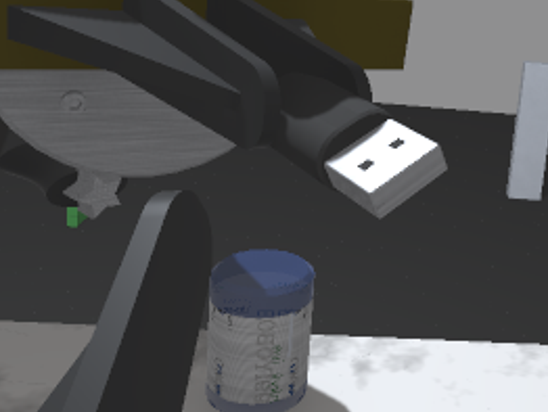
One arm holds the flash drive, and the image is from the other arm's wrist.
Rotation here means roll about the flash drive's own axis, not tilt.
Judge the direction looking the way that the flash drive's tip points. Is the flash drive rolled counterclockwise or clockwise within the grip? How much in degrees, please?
Clockwise, 31°
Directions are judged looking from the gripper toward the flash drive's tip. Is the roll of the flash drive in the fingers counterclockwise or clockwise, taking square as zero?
Clockwise
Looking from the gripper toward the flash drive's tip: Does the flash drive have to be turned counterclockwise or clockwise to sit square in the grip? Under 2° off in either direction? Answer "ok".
Counterclockwise
